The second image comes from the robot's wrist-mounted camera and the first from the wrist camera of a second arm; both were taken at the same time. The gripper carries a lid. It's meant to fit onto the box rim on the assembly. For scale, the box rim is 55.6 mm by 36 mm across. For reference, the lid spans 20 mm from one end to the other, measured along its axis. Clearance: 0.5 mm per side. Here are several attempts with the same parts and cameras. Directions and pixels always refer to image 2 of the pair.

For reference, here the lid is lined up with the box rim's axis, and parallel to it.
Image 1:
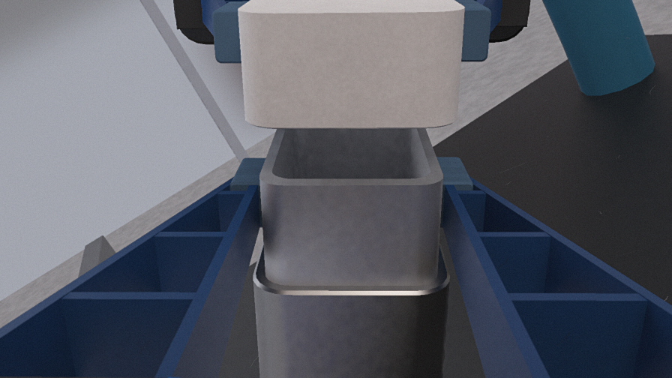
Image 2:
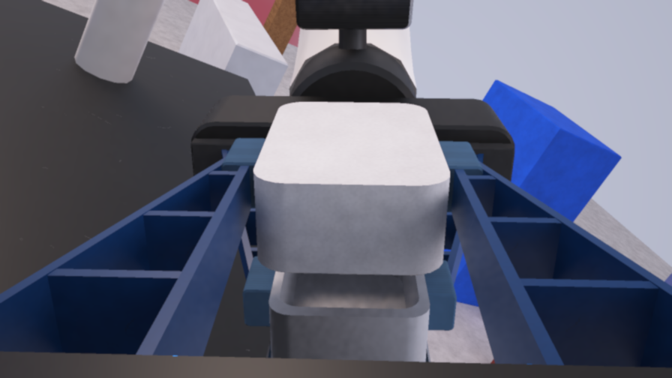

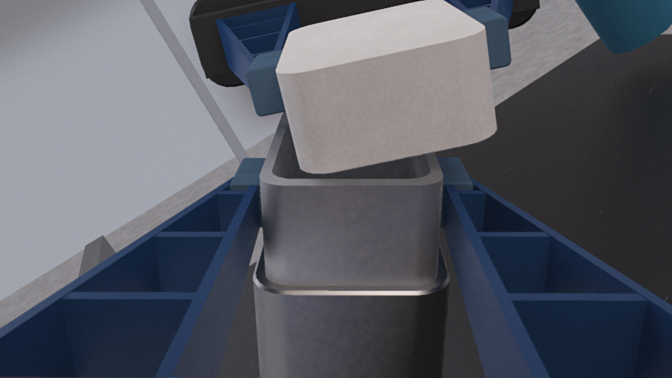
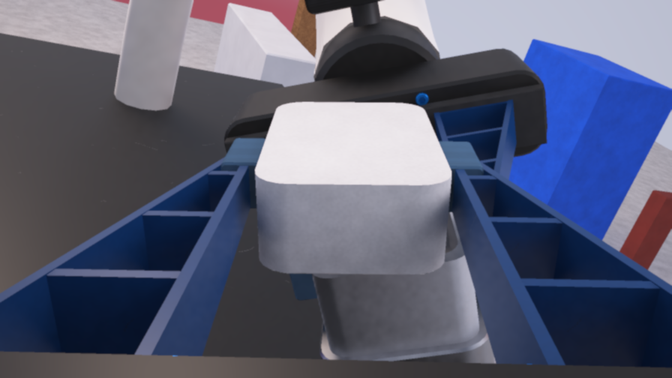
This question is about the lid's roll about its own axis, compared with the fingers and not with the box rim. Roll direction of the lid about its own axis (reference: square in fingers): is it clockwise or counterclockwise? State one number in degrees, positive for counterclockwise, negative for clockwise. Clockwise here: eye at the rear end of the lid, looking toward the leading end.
1
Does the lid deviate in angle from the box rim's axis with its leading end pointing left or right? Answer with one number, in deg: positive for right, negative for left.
-11
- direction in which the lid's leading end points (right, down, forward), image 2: [-0.01, 0.92, 0.39]

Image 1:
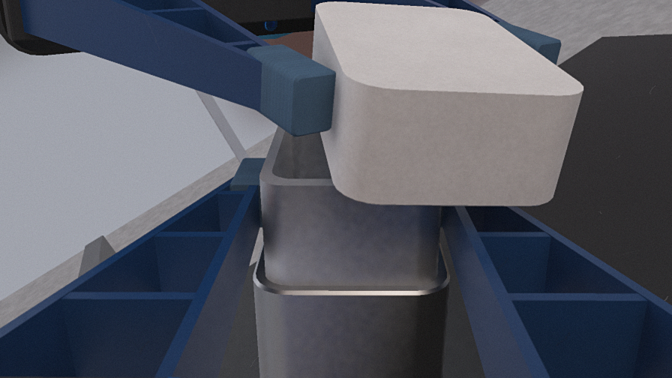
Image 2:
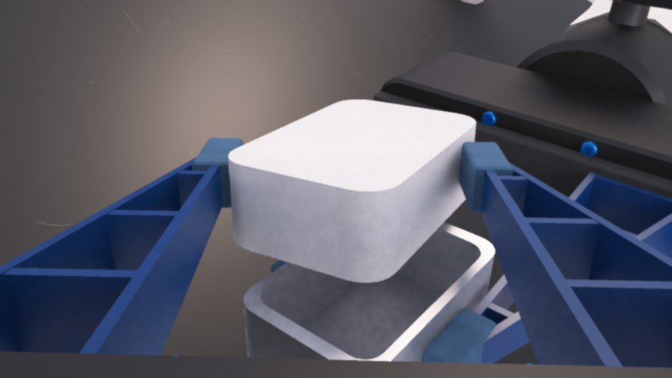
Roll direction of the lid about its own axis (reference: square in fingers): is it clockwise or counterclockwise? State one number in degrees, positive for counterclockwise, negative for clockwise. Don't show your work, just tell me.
-28
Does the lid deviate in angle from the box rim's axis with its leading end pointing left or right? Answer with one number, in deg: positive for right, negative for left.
1
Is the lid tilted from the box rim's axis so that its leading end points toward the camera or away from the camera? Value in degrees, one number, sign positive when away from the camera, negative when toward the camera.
-8
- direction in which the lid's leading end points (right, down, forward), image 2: [-0.01, 0.92, 0.39]

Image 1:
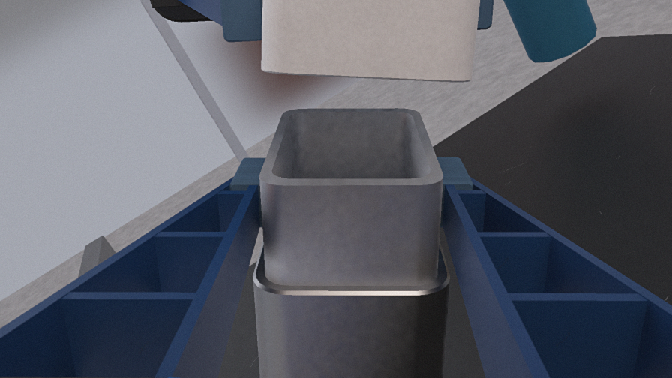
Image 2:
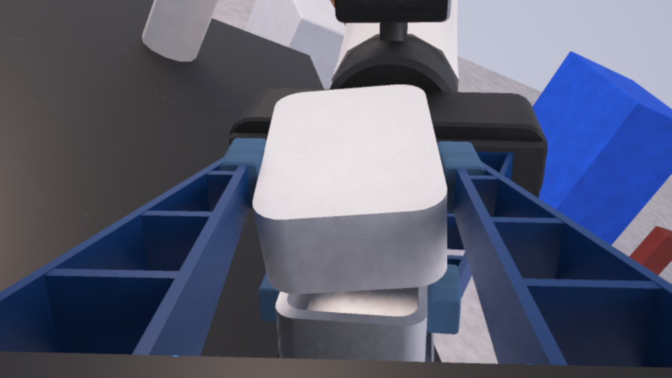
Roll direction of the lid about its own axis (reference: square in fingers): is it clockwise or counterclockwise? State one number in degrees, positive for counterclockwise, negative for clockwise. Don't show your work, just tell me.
1
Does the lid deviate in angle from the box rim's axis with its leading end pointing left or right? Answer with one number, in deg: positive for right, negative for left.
4
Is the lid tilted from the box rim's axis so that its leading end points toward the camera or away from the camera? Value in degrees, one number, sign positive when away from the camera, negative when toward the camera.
8
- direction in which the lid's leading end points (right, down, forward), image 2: [0.10, 0.83, 0.54]

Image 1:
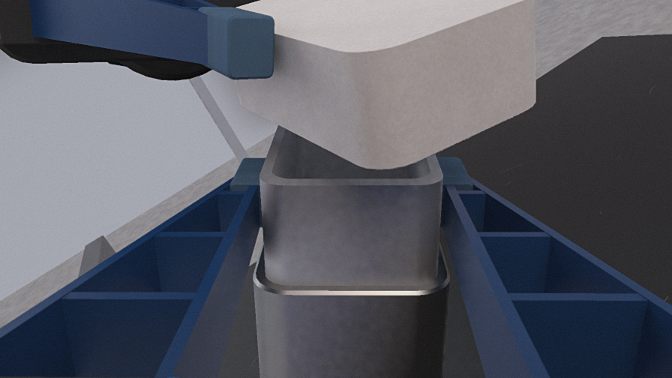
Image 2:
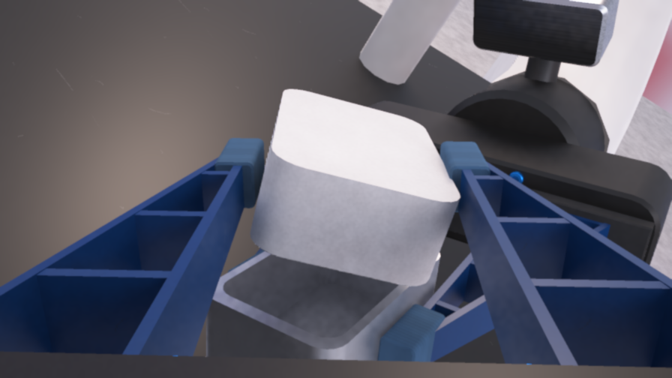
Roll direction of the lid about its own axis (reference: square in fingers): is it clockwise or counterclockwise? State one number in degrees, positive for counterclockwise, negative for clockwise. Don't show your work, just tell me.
3
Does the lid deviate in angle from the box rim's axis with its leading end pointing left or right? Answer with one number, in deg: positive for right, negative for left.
-11
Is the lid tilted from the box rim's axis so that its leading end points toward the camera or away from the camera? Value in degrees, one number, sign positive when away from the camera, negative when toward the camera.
-1
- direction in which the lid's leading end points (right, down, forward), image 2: [-0.27, 0.89, 0.37]

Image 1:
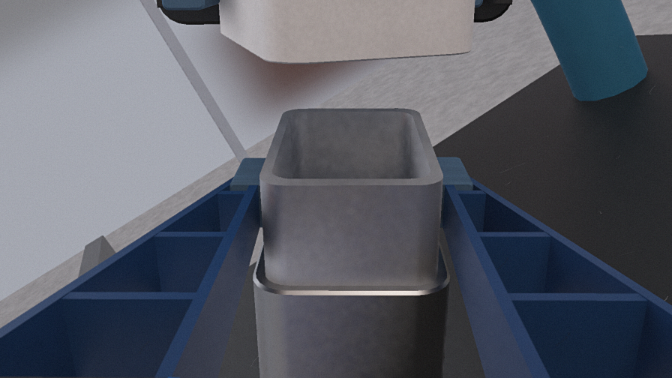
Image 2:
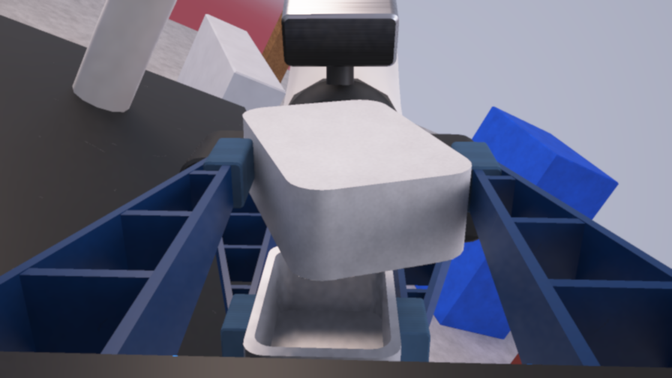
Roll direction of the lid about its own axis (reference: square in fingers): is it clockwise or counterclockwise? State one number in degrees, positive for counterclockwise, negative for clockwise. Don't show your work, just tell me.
20
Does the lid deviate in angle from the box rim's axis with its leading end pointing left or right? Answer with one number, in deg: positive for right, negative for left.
0
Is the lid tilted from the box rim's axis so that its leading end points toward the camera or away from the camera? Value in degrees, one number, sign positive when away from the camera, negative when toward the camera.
2
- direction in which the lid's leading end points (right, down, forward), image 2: [-0.01, 0.92, 0.39]
